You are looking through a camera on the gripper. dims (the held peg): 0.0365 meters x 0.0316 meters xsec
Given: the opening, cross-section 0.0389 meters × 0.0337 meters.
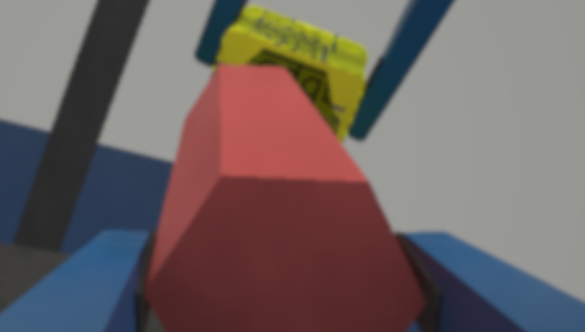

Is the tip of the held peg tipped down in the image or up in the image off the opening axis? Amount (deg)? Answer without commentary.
Down, 4°
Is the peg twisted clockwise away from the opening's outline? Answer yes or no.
No
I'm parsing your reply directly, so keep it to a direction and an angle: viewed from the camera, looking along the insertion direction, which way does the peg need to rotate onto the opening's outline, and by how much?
clockwise 17°
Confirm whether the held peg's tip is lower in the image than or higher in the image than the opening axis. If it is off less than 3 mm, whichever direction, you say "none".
none
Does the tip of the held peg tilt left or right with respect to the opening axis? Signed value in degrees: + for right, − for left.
-9
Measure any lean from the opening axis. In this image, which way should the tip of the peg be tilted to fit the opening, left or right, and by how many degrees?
Right, 9 degrees
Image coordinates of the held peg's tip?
(249, 121)
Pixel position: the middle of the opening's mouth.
(276, 111)
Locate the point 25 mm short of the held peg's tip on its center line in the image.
(252, 136)
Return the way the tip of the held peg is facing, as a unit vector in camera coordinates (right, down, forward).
[0.01, -0.20, 0.98]
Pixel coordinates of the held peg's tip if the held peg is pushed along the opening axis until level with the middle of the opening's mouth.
(253, 112)
